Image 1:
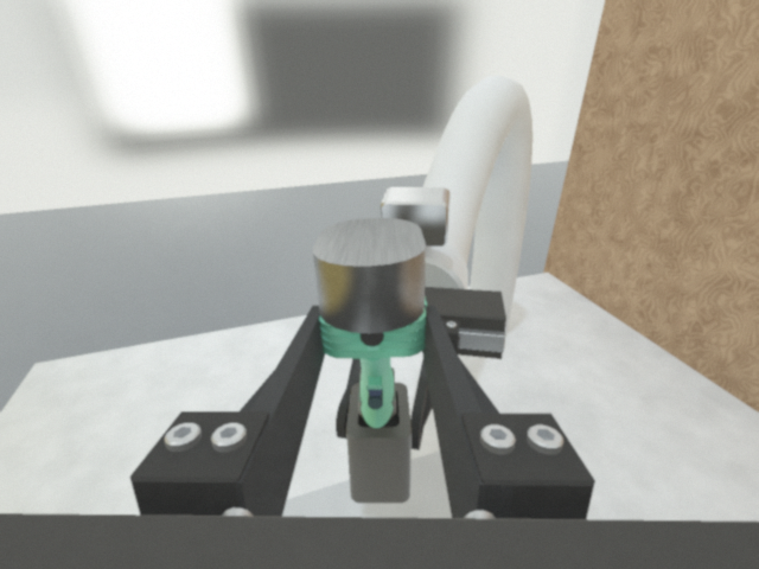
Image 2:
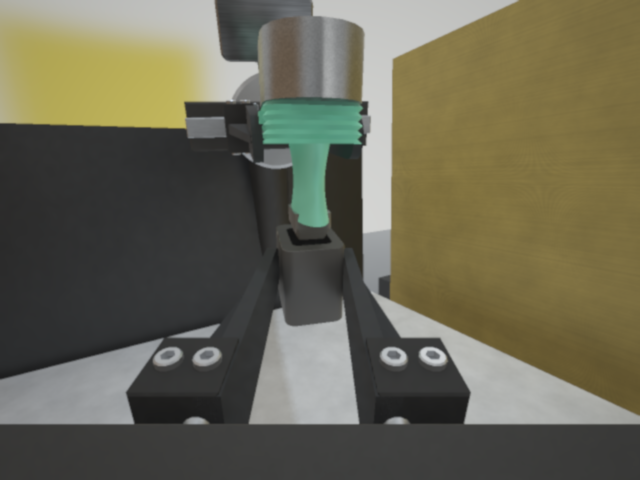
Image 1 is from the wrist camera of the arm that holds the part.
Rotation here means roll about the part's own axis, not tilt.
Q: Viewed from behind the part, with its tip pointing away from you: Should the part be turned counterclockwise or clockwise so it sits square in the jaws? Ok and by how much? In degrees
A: 0 deg

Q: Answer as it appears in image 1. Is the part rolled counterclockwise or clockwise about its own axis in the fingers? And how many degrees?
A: 0 deg

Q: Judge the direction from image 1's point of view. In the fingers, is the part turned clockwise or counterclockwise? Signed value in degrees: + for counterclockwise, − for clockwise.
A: 0
